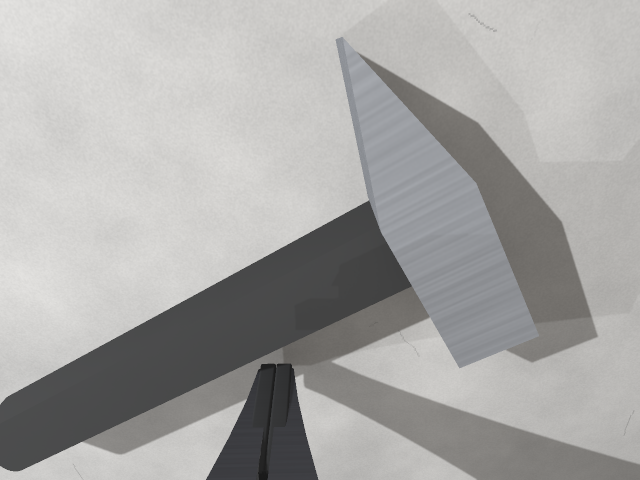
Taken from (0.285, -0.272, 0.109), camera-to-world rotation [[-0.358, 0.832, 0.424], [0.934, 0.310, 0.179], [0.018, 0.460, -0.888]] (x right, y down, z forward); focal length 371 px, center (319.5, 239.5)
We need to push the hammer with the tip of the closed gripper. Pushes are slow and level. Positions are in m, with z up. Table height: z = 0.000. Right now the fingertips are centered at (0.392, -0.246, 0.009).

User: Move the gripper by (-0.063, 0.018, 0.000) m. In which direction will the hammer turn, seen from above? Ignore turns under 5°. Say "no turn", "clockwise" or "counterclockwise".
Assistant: clockwise

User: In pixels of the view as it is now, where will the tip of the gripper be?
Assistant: (396, 254)

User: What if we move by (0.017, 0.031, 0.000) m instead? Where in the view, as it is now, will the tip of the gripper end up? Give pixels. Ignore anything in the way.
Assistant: (337, 424)

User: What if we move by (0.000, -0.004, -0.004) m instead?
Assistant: (267, 365)

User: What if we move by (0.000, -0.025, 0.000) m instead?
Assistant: (211, 360)
